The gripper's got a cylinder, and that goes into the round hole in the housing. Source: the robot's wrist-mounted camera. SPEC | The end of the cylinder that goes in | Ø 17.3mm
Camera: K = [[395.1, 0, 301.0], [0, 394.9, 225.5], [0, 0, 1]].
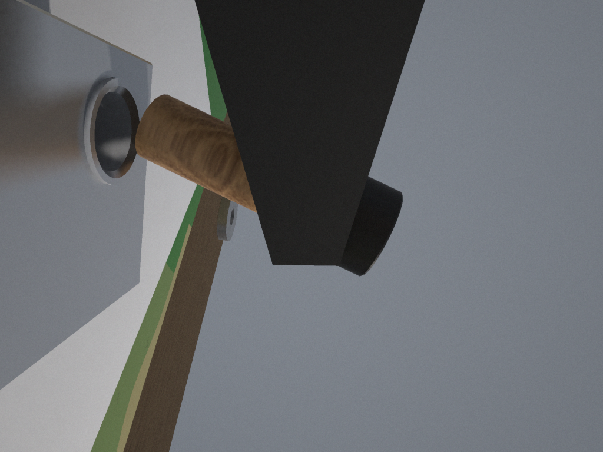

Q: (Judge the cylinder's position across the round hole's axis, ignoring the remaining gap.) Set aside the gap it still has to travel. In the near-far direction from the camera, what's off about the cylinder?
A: It's too far from the camera.
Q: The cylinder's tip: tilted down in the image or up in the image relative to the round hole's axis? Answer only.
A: Up
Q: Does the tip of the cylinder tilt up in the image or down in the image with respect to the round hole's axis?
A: Up
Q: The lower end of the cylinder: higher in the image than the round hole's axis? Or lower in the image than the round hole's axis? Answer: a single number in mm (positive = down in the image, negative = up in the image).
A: -2.8
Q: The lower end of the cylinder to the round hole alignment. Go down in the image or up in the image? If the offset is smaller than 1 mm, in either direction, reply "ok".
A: Down
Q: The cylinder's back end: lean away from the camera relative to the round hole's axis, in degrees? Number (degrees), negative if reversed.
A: -3
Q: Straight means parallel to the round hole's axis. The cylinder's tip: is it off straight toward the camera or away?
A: Away, by 3°.
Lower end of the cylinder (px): (155, 126)
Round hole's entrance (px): (119, 133)
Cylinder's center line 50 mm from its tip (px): (332, 211)
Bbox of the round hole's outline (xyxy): [98, 92, 137, 172]
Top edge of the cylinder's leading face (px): (167, 94)
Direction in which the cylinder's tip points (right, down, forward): [-0.90, -0.43, 0.01]
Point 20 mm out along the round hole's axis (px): (204, 145)
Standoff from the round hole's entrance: 4.3 mm
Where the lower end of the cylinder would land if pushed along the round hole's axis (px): (139, 124)
